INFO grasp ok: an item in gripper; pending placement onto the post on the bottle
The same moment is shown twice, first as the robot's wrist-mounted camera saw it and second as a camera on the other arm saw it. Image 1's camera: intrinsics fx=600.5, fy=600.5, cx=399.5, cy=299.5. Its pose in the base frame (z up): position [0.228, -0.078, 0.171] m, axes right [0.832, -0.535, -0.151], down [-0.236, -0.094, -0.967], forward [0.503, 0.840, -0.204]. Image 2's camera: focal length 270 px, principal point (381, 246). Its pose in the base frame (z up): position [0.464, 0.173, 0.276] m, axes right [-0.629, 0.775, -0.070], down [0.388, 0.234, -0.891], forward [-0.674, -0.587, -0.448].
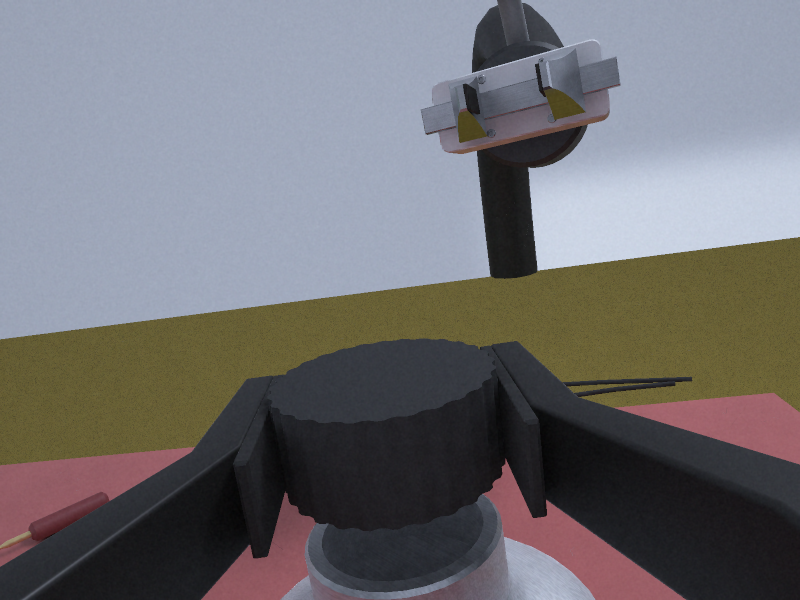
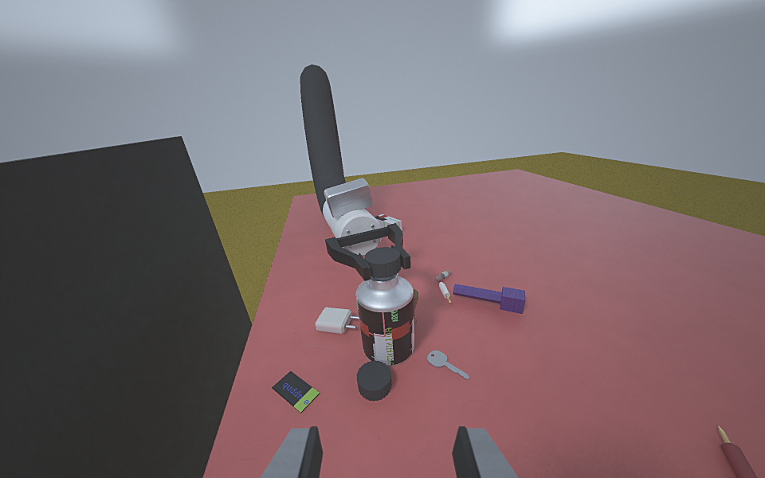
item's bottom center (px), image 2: (383, 268)
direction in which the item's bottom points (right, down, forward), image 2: [0.09, 0.89, 0.44]
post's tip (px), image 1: (402, 526)
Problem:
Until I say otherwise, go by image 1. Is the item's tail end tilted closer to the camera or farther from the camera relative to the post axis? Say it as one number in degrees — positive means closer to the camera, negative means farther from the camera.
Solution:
1
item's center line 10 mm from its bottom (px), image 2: (382, 260)
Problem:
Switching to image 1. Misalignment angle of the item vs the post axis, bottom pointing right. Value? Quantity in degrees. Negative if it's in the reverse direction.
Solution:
-1
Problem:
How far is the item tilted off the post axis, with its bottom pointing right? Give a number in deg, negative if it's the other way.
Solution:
-1
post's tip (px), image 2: (383, 273)
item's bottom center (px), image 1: (394, 464)
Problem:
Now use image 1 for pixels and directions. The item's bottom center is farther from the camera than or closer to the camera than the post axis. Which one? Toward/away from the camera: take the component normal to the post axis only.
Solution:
farther
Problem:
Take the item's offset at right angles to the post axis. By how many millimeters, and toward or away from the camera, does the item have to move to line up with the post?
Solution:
4.7 mm toward the camera.
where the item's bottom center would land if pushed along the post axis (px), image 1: (402, 511)
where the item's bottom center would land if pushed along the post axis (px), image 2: (384, 275)
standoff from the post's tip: 9.1 mm
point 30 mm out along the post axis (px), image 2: (381, 249)
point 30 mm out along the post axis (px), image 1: (374, 359)
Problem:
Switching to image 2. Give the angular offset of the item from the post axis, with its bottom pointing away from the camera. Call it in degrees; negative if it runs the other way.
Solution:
-1
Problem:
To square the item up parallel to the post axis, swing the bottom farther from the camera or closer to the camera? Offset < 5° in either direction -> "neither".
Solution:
neither
